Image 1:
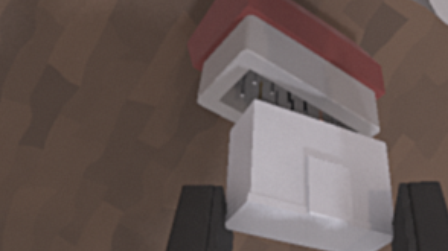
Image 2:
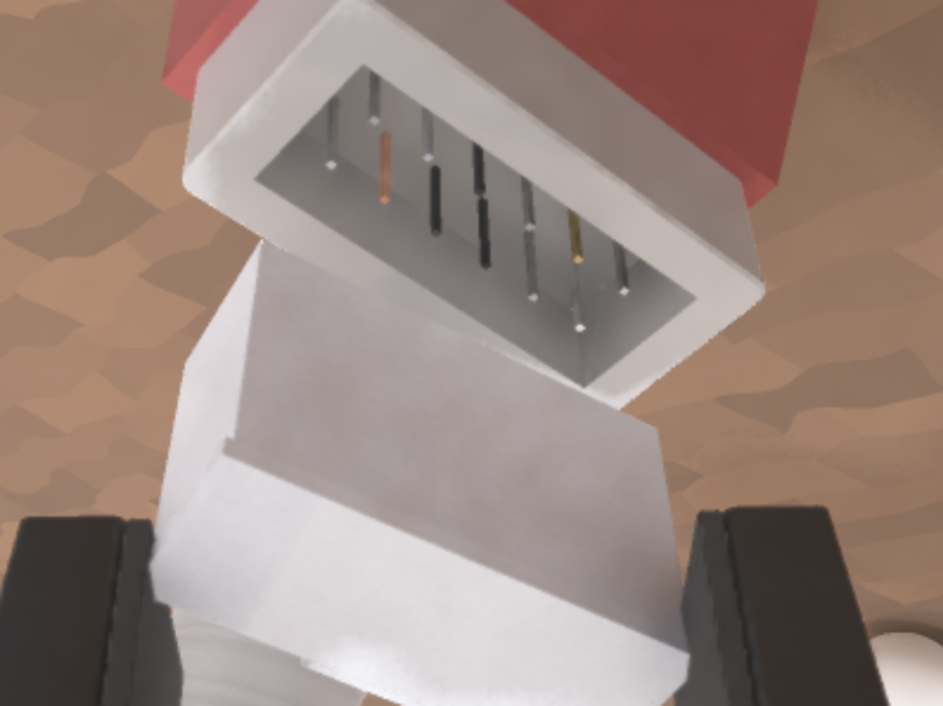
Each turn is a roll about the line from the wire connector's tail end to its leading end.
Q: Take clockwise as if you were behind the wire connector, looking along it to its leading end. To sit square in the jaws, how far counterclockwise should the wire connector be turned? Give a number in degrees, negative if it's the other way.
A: 31

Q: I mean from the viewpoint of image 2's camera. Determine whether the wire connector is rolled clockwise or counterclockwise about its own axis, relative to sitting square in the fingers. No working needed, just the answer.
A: clockwise

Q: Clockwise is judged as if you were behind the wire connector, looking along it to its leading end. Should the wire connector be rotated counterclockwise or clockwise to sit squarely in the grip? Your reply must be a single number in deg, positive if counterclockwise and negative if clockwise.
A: 31

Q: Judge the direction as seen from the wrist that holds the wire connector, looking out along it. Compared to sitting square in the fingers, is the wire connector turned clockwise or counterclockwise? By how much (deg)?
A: clockwise, 31°
